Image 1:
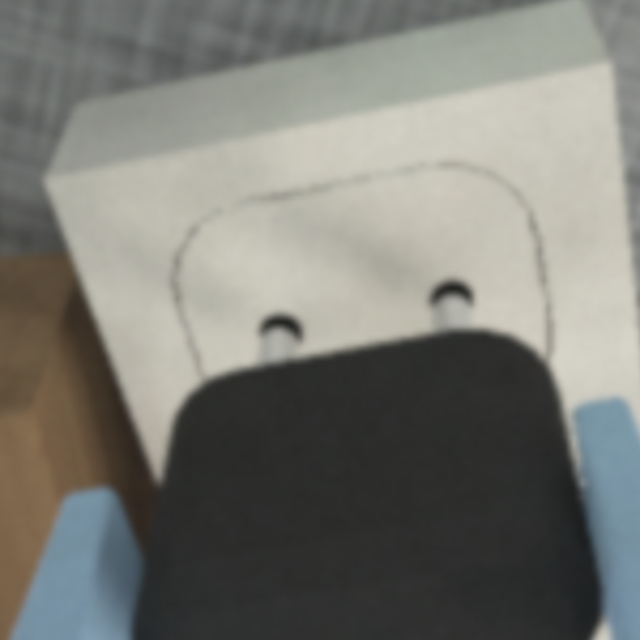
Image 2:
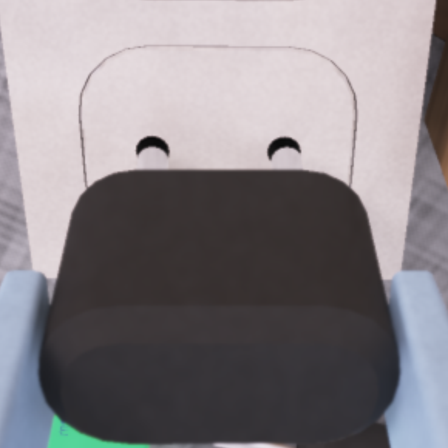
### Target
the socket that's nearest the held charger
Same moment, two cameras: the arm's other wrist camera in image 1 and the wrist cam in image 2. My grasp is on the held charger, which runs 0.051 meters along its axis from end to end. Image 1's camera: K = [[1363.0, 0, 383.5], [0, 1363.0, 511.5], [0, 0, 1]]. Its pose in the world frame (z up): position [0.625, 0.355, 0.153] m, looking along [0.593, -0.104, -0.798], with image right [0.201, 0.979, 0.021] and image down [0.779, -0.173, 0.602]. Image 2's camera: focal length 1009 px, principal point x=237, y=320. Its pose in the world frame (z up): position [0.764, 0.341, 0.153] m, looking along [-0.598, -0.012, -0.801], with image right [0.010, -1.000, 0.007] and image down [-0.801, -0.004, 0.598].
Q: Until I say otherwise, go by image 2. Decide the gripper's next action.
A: It's lined up and straight, so guide it straight in.
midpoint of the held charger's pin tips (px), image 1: x=364, y=328
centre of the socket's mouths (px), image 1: x=366, y=316
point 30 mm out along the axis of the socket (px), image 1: x=369, y=476
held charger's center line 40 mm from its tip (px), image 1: x=365, y=562
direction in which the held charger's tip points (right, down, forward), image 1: [-0.01, -0.60, 0.80]
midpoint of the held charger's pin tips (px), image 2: x=219, y=159
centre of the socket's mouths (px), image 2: x=218, y=151
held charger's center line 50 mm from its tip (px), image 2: x=219, y=389
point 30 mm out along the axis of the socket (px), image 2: x=216, y=266
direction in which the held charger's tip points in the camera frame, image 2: [-0.01, -0.60, 0.80]
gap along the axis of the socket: 2.5 mm
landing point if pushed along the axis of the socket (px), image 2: x=219, y=151
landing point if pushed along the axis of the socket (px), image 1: x=364, y=317
